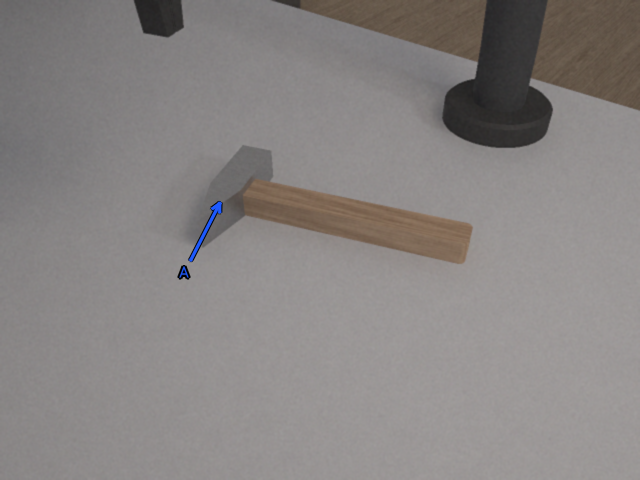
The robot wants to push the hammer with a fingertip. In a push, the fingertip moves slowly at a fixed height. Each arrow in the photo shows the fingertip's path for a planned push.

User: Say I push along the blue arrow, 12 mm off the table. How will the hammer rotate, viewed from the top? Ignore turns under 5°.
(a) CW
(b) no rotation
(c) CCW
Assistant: a

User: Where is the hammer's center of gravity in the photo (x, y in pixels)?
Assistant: (248, 190)
